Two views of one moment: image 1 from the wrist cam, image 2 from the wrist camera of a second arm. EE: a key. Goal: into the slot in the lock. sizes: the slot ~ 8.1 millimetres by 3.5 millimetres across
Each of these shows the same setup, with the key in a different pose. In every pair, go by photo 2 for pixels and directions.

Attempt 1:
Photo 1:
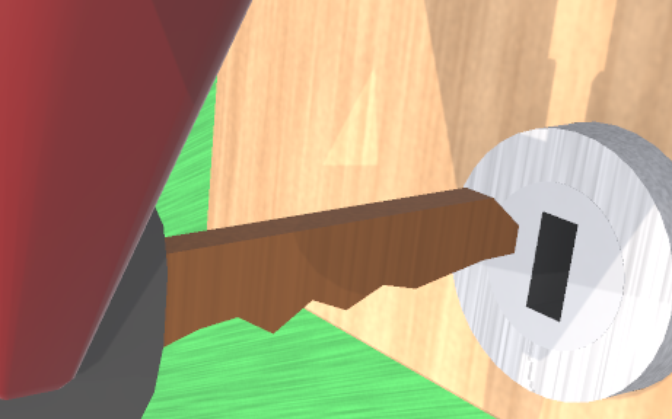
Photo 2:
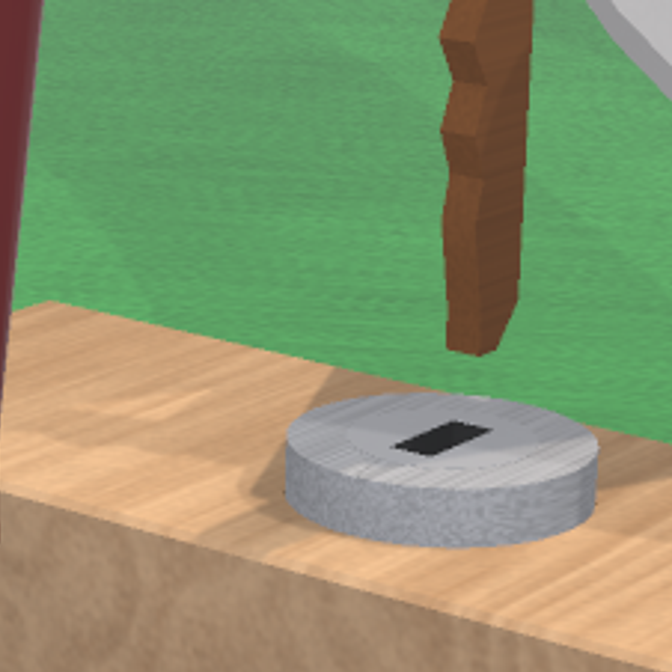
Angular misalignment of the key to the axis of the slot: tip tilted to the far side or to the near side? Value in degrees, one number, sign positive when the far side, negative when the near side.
0
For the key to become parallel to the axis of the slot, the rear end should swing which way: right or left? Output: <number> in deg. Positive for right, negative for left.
0
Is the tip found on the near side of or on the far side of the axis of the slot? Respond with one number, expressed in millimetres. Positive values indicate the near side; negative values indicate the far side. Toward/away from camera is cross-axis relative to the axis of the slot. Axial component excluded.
-3.0
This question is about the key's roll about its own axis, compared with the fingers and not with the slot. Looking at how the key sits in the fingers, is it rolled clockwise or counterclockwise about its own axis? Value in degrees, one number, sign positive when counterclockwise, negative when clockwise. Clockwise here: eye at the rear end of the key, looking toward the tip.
0
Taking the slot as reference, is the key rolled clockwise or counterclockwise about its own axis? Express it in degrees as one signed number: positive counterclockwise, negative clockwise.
0
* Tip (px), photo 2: (471,349)
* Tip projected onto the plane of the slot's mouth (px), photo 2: (467,426)
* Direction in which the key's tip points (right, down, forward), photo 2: [-0.04, 0.90, 0.42]

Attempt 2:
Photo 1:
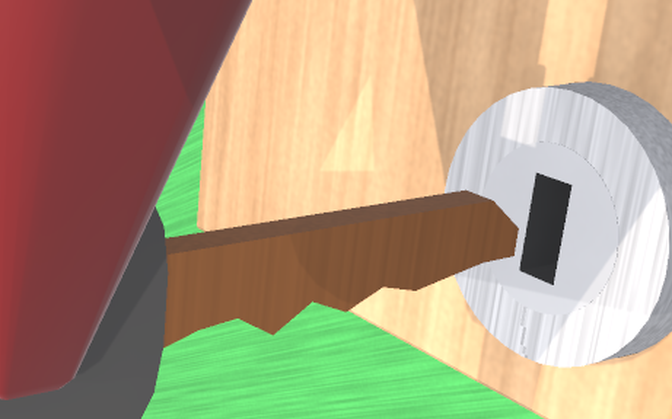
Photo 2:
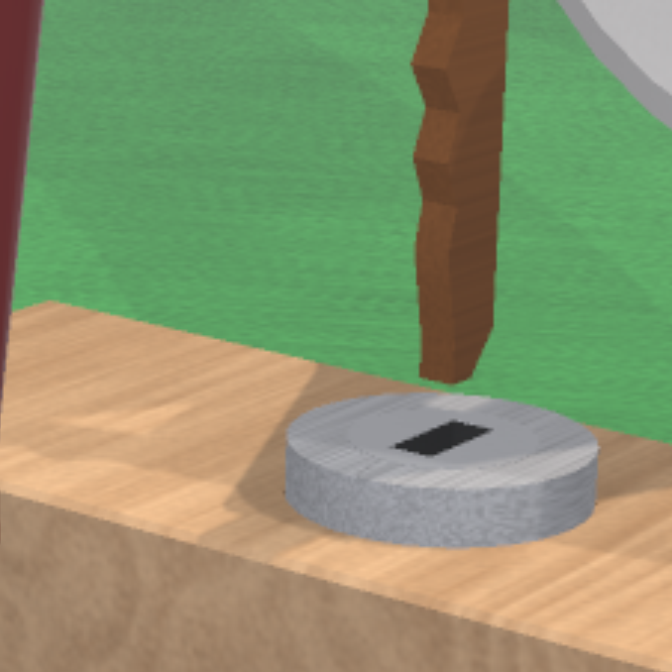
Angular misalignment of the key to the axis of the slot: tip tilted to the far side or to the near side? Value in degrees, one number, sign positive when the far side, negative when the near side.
0
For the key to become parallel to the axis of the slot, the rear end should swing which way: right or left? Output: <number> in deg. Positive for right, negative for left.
0
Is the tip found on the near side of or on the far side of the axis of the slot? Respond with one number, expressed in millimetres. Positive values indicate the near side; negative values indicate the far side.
0.0
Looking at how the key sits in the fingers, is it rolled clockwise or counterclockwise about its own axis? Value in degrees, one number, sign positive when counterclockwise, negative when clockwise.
0
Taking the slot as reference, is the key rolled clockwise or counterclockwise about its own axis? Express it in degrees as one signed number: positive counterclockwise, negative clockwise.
0
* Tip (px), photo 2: (445,378)
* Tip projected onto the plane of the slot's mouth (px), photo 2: (442,438)
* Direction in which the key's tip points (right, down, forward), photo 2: [-0.04, 0.90, 0.42]

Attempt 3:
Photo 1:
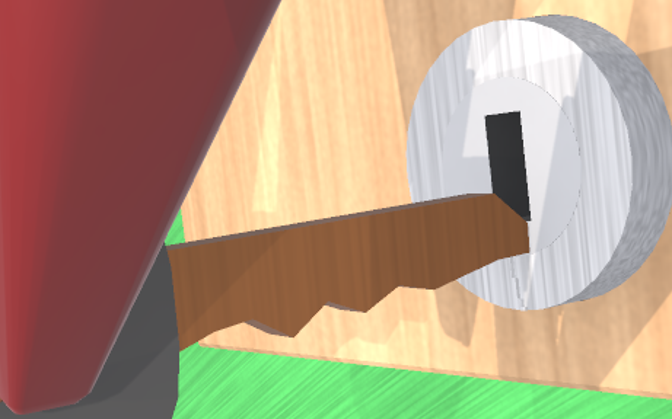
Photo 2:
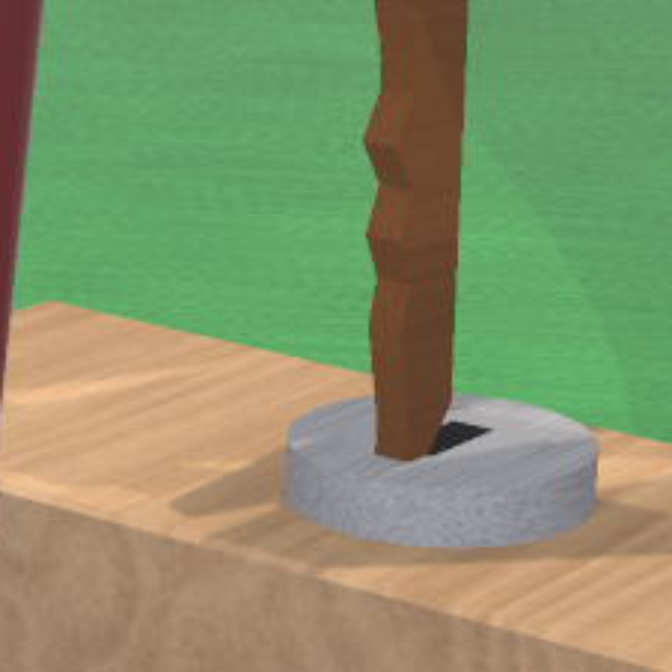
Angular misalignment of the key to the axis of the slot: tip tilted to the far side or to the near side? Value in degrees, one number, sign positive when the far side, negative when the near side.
0
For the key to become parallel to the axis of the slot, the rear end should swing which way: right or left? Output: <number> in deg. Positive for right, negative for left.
0
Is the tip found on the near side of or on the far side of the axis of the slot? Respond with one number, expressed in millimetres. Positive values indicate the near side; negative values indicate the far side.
4.4
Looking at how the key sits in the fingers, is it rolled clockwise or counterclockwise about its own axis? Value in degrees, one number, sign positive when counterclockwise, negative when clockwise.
17
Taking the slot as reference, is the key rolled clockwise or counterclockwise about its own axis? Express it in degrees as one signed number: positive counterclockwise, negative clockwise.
-2
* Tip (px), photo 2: (401,454)
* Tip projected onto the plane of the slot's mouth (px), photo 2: (401,456)
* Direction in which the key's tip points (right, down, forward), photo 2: [-0.04, 0.90, 0.42]

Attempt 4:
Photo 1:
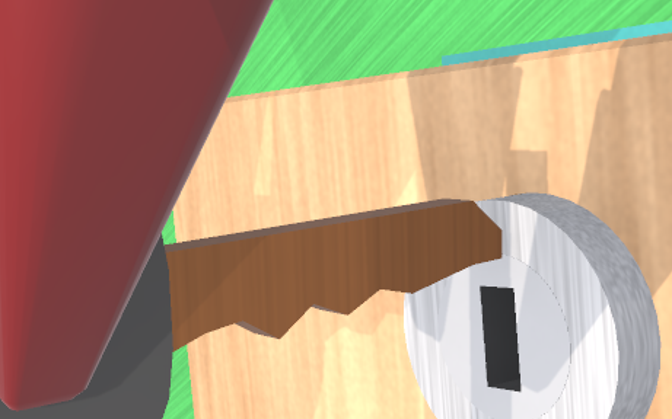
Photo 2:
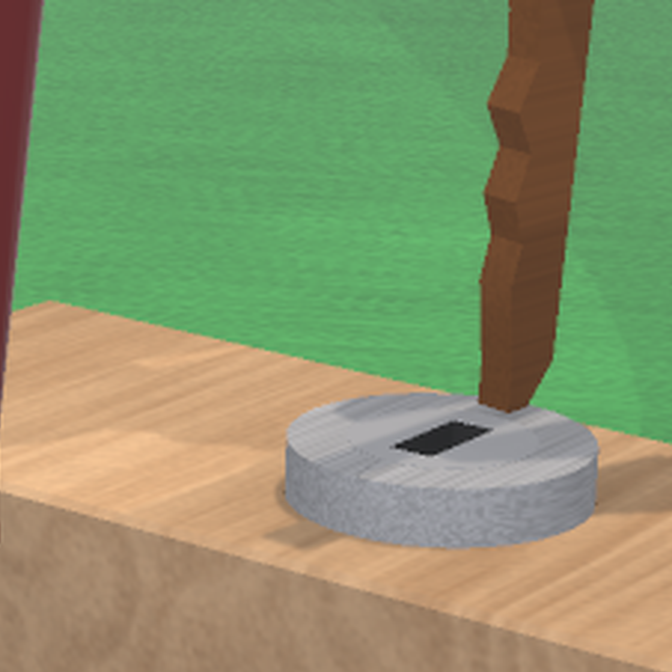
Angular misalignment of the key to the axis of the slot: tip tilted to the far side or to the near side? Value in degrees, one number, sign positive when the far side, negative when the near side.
2
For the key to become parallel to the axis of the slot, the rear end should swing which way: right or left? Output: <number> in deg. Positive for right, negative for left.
-3
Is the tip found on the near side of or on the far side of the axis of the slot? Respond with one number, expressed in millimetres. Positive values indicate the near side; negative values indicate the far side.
-6.4
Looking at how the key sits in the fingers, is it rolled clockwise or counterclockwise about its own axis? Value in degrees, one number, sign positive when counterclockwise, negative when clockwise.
13
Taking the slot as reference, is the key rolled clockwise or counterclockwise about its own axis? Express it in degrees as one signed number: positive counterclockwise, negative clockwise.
-5
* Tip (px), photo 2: (502,405)
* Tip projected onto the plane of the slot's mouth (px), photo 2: (501,413)
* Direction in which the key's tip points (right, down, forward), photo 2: [-0.09, 0.89, 0.45]

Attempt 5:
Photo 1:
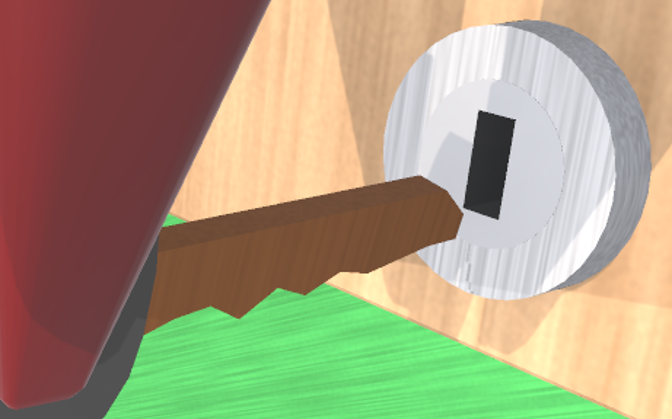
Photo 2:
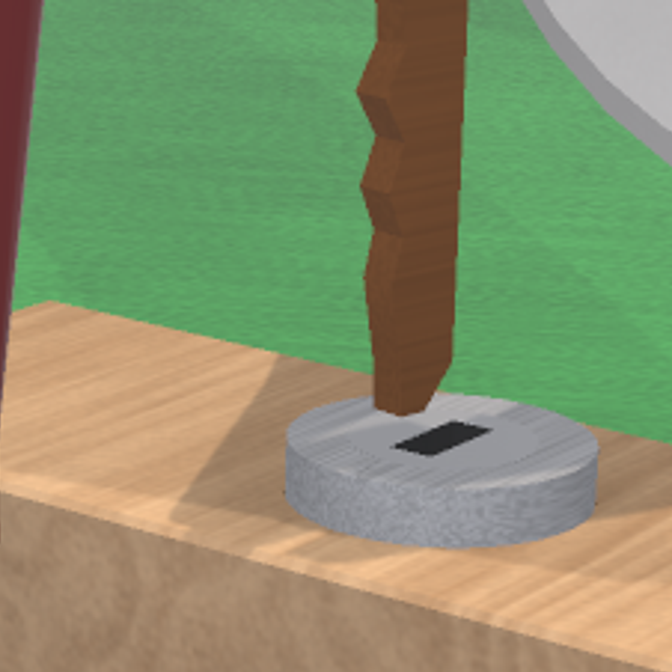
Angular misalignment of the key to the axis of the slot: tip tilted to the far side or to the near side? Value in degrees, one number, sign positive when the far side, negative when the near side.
0
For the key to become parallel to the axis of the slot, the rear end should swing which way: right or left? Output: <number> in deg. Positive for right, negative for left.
0
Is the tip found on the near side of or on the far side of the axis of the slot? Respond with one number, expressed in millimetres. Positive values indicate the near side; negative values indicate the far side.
3.0
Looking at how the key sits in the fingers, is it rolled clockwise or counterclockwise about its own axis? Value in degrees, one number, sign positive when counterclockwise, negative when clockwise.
-11
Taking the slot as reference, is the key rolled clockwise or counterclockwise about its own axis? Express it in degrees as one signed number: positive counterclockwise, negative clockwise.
-11
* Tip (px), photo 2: (398,409)
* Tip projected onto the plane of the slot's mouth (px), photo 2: (396,450)
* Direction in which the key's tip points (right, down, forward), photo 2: [-0.04, 0.90, 0.42]

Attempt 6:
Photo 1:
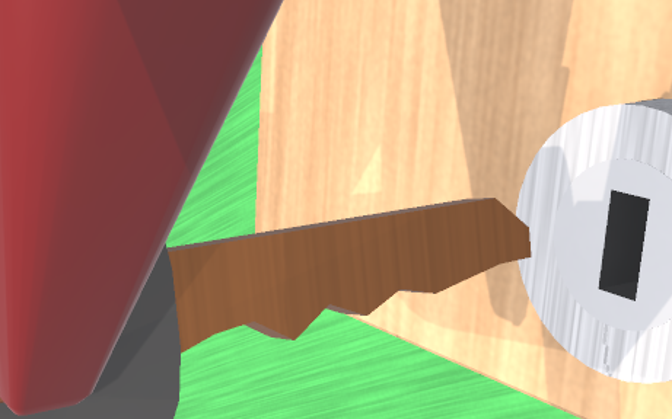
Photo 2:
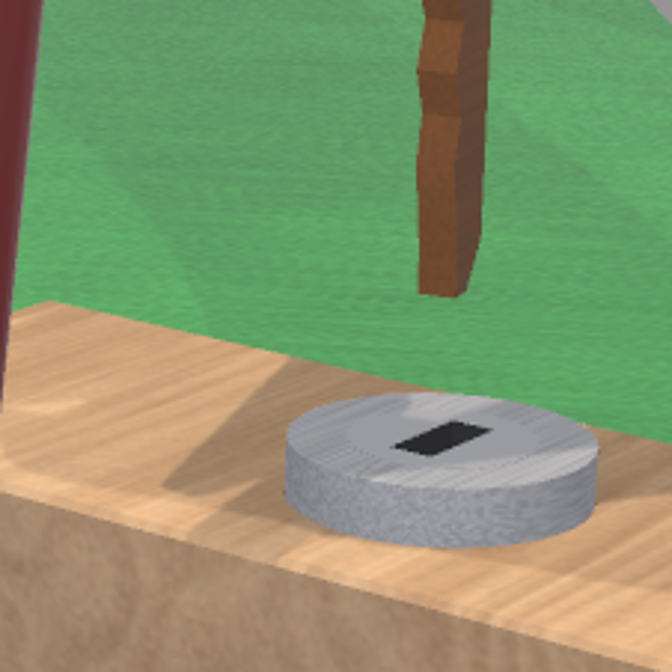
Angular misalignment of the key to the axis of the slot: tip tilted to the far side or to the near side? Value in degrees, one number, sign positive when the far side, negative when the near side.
0
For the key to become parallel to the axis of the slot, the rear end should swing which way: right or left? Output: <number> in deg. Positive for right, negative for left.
0
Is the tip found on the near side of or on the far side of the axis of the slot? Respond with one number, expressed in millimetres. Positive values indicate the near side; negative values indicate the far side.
-1.9
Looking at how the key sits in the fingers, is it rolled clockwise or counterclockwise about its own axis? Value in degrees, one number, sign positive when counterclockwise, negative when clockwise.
18
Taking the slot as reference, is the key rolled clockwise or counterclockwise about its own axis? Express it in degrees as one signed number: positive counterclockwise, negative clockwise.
13
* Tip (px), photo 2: (441,292)
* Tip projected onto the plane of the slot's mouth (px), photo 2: (436,430)
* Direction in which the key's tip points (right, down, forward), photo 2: [-0.04, 0.90, 0.42]
